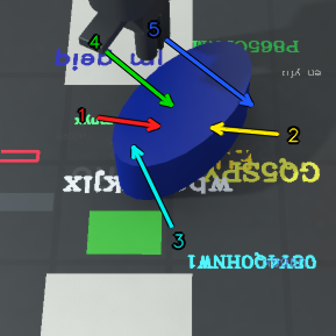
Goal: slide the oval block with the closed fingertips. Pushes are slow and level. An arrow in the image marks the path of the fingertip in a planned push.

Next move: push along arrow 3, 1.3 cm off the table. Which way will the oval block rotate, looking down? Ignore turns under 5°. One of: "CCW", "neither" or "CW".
CW
